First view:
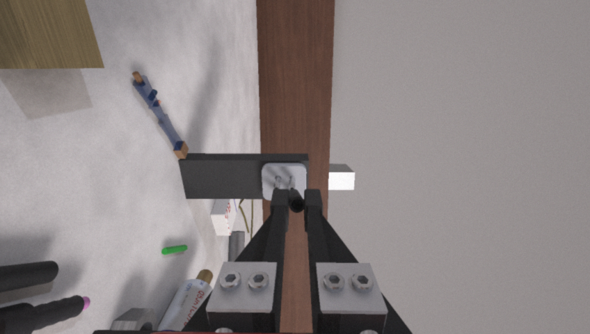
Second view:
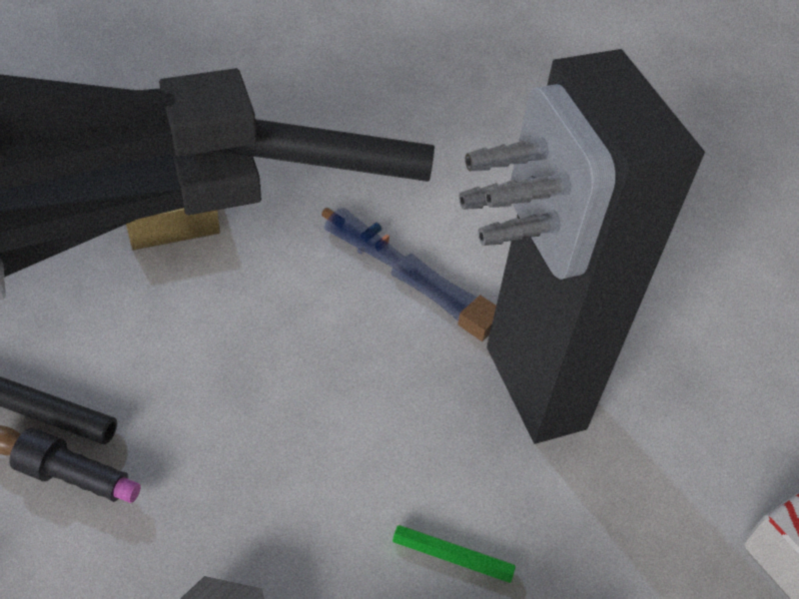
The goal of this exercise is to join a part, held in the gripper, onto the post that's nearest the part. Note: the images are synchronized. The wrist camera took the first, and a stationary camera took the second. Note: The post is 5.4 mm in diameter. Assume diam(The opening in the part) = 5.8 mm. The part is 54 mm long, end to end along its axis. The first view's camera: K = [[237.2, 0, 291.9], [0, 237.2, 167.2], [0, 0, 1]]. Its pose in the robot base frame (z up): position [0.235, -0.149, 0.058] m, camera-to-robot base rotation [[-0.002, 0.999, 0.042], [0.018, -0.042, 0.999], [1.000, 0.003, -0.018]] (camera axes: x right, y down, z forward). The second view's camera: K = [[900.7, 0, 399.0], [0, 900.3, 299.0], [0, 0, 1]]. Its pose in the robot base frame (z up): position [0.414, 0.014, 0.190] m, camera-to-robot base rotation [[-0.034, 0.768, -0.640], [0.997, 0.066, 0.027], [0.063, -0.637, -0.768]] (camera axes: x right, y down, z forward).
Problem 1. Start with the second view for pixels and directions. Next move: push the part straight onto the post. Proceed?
No. Swing the part's rear end 18° down in the image and 16° closer to the camera, pivoting on its leading end. Shift the part 1.2 mm down in the image and 0.6 mm farther from the camera. Then guide it straight on.
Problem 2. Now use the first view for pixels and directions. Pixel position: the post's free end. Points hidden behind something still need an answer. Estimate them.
(292, 189)
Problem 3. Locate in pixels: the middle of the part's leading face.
(293, 194)
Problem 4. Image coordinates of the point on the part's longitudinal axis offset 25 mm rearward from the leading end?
(294, 198)
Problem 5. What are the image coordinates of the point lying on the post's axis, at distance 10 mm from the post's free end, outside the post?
(291, 195)
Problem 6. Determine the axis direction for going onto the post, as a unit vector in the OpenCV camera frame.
[0.02, -0.39, 0.92]
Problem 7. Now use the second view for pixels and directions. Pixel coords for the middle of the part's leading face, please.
(432, 163)
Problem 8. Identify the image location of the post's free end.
(468, 162)
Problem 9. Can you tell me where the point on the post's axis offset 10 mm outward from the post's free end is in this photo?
(427, 170)
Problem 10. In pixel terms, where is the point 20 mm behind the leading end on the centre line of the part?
(343, 150)
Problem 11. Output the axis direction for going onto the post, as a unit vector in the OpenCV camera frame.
[0.94, -0.21, 0.25]
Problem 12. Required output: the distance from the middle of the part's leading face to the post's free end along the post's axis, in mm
8.8
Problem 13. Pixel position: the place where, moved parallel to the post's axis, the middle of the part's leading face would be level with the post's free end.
(468, 156)
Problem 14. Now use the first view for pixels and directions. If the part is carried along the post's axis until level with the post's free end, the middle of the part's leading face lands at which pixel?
(293, 188)
